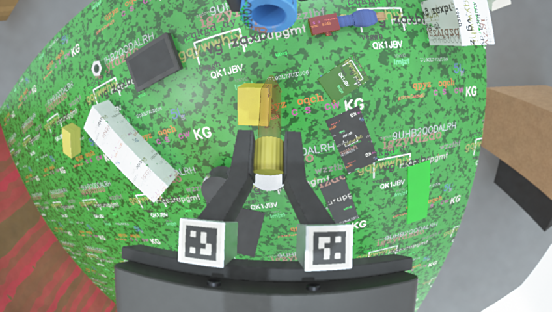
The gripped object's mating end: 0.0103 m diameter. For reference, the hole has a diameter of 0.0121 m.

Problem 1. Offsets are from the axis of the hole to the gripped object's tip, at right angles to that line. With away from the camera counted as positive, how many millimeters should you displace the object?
-43.0 mm
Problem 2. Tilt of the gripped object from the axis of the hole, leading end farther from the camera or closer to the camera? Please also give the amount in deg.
Farther, 11°
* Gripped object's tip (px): [271, 76]
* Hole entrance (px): [268, 16]
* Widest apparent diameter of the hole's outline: 34 px
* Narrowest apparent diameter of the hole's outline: 22 px
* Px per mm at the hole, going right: 2.9
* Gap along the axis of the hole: 0.25 cm
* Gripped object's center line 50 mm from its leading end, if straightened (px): [268, 174]
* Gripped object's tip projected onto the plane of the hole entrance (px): [271, 72]
